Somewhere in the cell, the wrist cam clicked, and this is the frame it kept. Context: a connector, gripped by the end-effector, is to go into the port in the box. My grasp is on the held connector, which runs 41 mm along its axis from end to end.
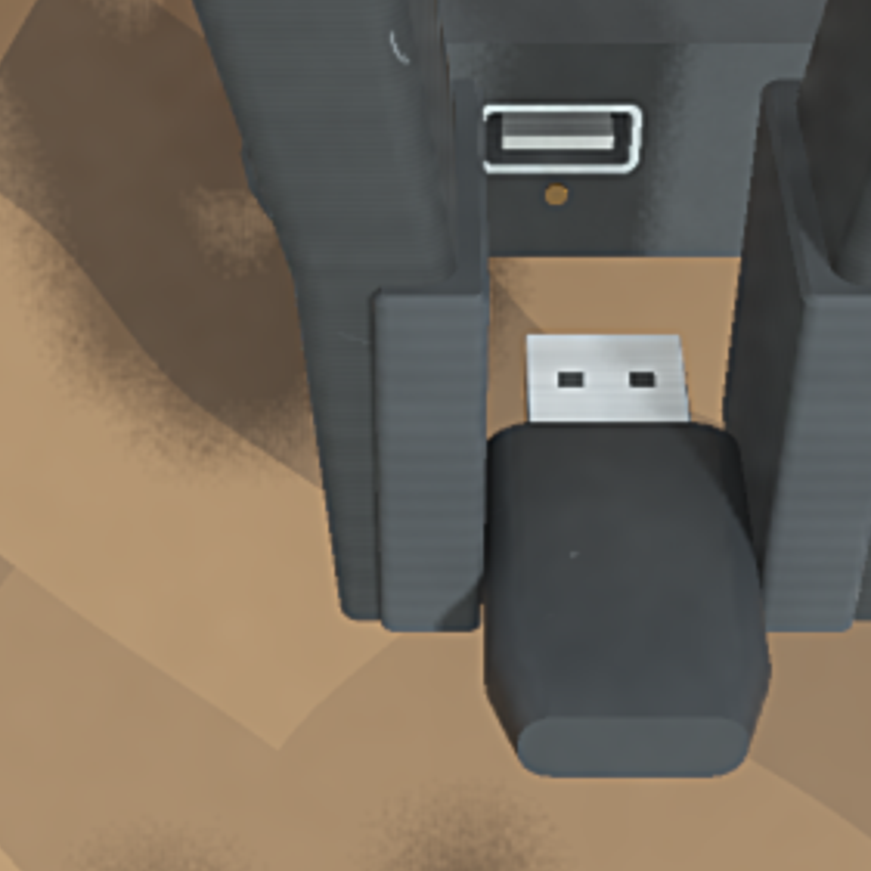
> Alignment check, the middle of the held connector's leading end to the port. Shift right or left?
left
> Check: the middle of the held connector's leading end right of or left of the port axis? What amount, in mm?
right, 2 mm
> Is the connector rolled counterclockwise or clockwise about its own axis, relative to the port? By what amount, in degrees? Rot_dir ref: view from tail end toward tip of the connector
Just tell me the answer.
0°
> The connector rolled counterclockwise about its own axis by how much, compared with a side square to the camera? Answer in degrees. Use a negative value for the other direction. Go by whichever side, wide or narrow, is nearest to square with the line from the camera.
-7
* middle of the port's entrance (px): (558, 138)
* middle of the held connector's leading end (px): (601, 357)
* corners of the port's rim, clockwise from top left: (486, 111), (634, 111), (630, 165), (484, 165)
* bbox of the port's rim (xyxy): [484, 111, 634, 165]
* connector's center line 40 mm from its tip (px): (632, 740)
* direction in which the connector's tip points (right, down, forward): [0.00, -0.75, 0.66]
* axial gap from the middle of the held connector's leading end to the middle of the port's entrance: 32 mm
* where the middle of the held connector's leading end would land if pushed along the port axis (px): (581, 131)
